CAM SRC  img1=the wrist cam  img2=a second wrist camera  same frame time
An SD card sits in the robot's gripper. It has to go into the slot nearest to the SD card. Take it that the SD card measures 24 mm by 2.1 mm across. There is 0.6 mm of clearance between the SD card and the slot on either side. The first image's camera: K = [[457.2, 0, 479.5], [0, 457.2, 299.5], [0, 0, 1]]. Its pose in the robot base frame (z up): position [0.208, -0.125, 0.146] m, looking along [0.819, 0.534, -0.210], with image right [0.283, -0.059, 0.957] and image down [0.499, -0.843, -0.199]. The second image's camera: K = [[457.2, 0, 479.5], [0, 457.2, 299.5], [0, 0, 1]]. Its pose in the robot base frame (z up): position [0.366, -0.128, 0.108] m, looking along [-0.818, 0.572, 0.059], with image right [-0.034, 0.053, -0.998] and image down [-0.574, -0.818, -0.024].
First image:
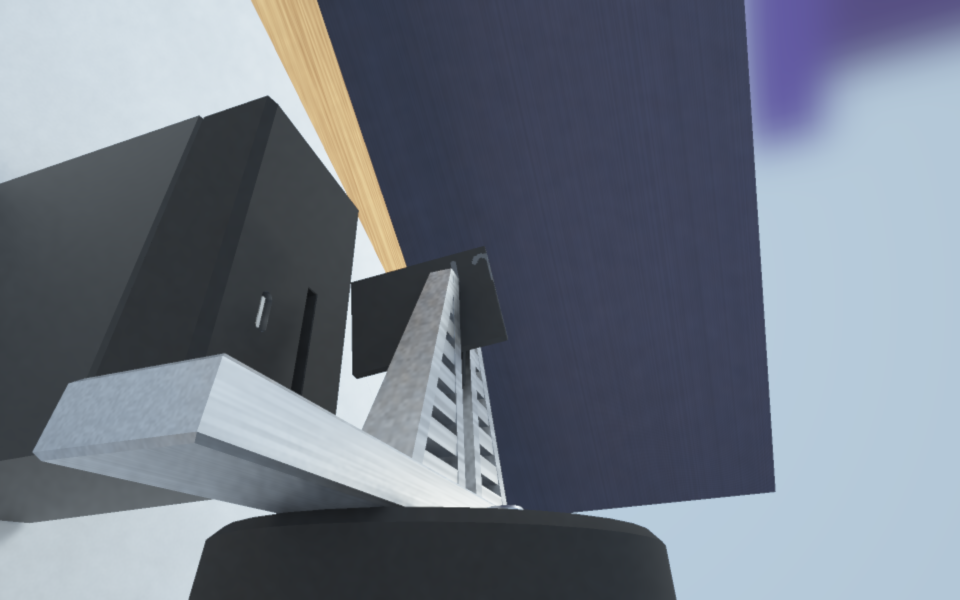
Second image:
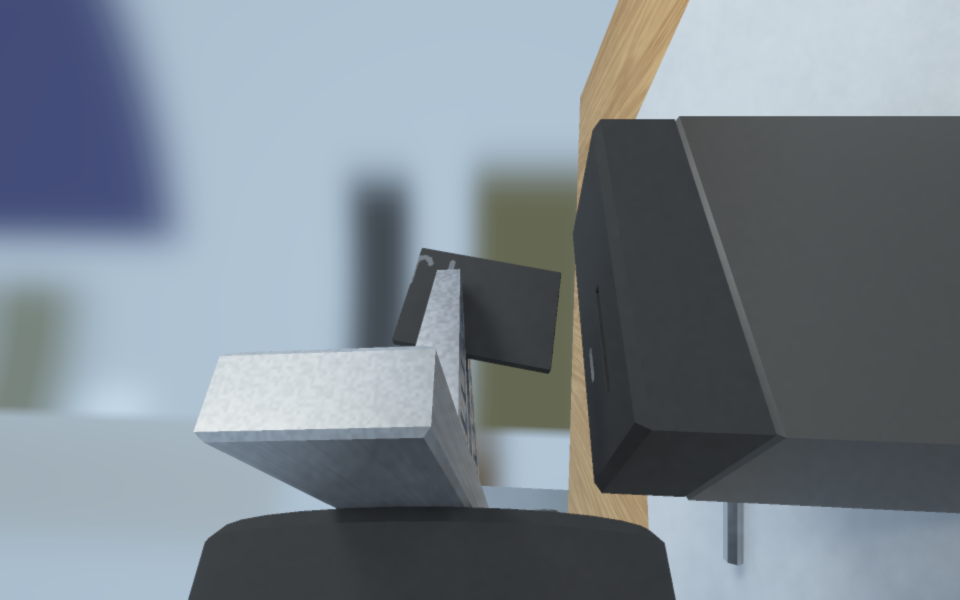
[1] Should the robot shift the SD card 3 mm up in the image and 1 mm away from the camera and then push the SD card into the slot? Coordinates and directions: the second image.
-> Not yet. That move goes the wrong way. Tilt the SD card's back end 9° down in the image, pivoting on its leading end. Shift the SD card 3 mm down in the image and 1 mm away from the camera. Then guide it straight in.

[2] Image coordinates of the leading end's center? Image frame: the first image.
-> (353, 327)

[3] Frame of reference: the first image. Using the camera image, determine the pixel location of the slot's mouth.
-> (305, 340)

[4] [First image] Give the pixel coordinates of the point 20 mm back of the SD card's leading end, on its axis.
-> (441, 304)

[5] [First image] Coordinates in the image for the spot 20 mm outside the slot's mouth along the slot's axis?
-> (390, 322)

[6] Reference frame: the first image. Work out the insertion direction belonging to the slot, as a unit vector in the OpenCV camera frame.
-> [-0.96, 0.20, 0.21]

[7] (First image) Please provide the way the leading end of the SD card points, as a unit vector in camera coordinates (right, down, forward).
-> [-0.96, 0.26, 0.06]

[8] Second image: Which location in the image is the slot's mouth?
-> (601, 336)

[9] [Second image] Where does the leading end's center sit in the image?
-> (555, 320)

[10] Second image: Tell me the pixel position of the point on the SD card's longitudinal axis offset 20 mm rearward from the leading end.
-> (462, 303)

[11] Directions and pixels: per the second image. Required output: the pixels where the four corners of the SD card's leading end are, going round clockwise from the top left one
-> (561, 272), (551, 369), (549, 374), (559, 277)

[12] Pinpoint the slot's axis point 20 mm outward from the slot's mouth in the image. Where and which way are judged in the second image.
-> (507, 333)

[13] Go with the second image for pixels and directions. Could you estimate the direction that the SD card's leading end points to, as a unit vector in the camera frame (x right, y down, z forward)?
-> [0.98, 0.18, -0.05]

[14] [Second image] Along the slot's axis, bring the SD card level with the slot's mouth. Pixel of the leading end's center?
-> (603, 321)

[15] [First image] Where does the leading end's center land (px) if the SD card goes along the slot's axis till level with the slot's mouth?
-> (313, 336)
